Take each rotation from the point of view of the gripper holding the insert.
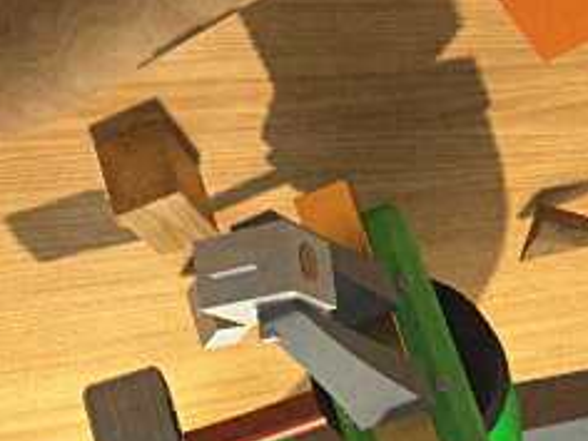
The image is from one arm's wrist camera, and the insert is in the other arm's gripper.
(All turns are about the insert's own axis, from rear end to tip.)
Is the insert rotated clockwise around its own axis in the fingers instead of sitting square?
no
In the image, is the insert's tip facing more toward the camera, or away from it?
toward
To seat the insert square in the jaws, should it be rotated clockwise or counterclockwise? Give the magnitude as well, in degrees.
12° clockwise
